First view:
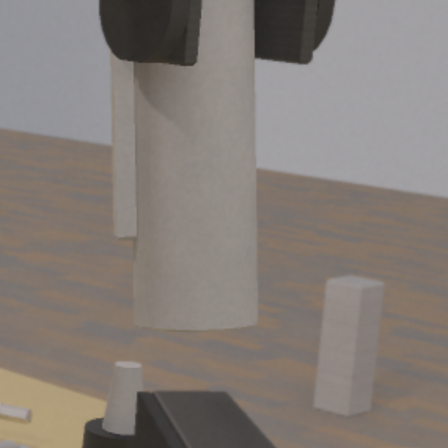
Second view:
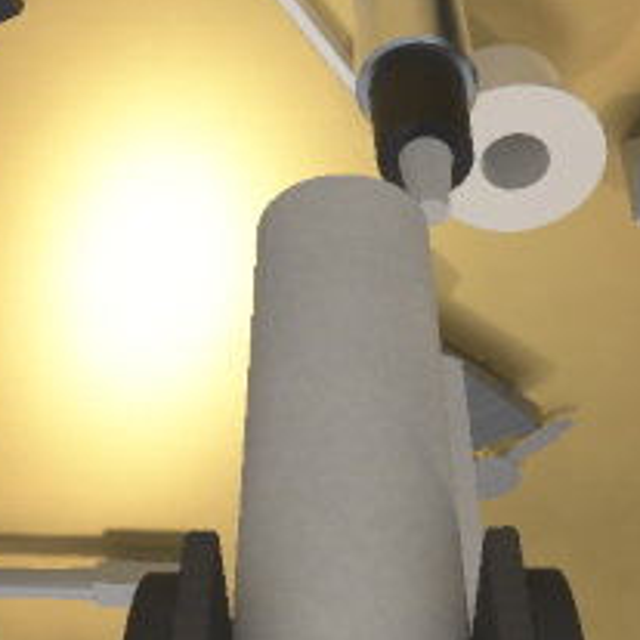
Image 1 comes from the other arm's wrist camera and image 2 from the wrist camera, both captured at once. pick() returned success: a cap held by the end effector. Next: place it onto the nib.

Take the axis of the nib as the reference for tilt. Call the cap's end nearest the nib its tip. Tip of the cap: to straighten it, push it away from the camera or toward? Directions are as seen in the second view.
Away

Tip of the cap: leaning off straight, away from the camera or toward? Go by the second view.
Toward

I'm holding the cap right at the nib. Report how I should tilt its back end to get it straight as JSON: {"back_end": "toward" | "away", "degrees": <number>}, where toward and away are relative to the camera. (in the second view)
{"back_end": "toward", "degrees": 8}

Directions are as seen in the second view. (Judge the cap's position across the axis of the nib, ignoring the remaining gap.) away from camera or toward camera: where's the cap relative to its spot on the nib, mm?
toward camera, 2.6 mm

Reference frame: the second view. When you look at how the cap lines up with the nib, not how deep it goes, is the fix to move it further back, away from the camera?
Yes

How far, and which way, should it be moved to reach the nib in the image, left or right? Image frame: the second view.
8.4 mm right

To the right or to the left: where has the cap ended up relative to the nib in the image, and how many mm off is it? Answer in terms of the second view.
To the left, 8.4 mm

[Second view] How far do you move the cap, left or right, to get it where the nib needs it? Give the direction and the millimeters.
8.4 mm right
